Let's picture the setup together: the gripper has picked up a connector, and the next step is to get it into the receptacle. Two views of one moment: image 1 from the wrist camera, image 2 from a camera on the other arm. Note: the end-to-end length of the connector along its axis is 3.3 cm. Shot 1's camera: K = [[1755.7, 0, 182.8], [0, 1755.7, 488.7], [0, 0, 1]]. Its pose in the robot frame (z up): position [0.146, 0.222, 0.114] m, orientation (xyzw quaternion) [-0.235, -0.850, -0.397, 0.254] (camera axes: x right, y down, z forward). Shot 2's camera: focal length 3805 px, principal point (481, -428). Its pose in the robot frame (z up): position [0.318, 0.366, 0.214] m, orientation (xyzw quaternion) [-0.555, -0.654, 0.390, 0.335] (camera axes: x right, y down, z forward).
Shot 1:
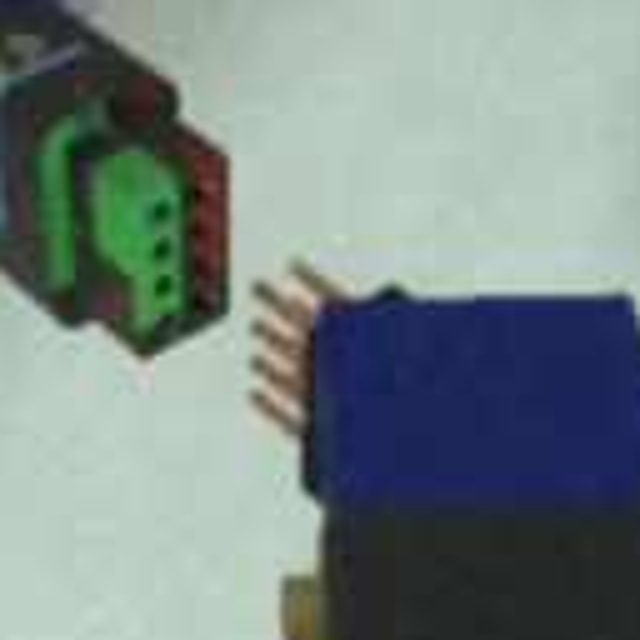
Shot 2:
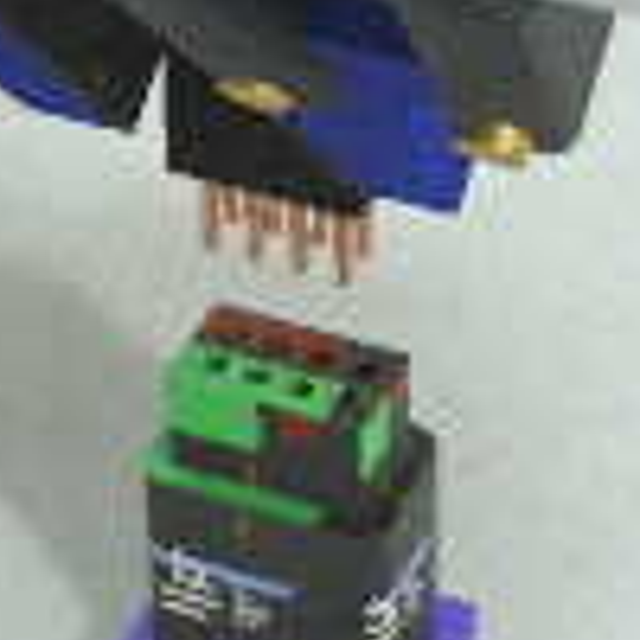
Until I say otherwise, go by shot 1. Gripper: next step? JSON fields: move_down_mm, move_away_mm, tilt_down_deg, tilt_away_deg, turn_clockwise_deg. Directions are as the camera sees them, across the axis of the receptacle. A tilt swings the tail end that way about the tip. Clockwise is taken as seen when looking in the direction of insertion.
{"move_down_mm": -0.1, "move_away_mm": -0.1, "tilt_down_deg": 0, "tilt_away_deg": 0, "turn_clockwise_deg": 0}
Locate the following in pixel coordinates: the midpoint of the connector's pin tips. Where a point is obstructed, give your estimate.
(274, 333)
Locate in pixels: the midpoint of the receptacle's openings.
(182, 259)
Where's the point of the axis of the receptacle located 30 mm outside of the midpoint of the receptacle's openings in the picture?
(462, 478)
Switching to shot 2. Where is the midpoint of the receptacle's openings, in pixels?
(288, 365)
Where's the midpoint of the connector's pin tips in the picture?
(287, 249)
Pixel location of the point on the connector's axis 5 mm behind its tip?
(286, 193)
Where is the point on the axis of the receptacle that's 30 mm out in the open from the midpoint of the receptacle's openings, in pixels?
(280, 29)
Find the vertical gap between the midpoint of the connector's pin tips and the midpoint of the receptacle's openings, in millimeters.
10.8
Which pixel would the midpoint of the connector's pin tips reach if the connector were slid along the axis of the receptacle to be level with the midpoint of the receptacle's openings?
(290, 365)
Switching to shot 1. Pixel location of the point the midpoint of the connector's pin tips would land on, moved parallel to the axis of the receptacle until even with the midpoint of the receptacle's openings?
(182, 261)
